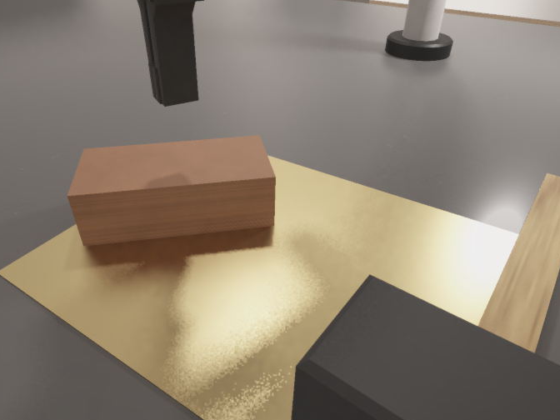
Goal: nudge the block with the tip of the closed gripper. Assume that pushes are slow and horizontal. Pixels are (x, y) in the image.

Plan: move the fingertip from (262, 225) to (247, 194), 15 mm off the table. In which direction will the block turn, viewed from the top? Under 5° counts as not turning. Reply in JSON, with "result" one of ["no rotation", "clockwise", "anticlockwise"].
{"result": "anticlockwise"}
